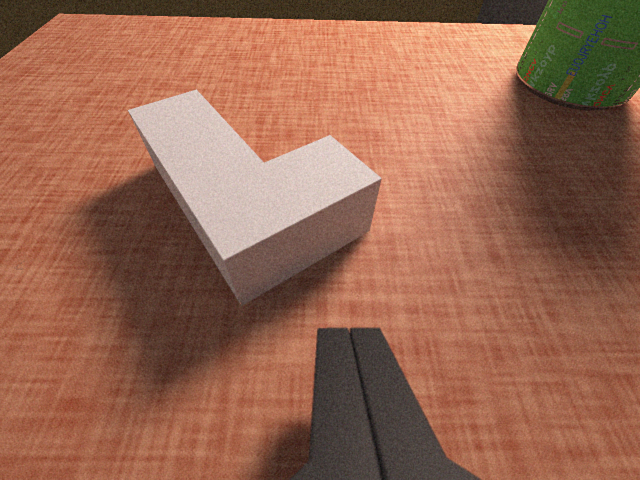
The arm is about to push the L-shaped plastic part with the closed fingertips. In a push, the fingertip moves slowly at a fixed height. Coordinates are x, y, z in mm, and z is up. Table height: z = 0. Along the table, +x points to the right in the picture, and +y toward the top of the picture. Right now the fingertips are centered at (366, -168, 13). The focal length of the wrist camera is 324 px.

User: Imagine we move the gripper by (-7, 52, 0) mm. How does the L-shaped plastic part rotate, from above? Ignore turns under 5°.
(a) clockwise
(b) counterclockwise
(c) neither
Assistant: b

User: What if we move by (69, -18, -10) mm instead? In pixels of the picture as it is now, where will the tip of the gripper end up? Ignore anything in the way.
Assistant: (608, 435)
